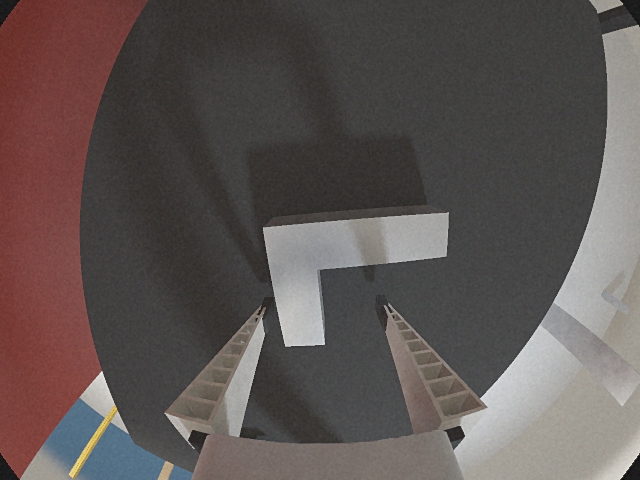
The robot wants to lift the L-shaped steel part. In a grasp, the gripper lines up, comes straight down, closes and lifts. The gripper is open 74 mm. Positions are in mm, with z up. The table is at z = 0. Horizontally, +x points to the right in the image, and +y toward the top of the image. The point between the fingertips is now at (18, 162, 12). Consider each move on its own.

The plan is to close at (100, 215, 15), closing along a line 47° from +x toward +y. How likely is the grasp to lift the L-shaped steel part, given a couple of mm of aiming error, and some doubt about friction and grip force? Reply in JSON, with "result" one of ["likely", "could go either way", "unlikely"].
{"result": "unlikely"}

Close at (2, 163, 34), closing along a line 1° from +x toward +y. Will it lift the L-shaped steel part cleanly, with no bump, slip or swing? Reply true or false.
false

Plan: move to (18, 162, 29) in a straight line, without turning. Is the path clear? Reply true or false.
true

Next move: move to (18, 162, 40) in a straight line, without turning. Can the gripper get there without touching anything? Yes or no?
Yes
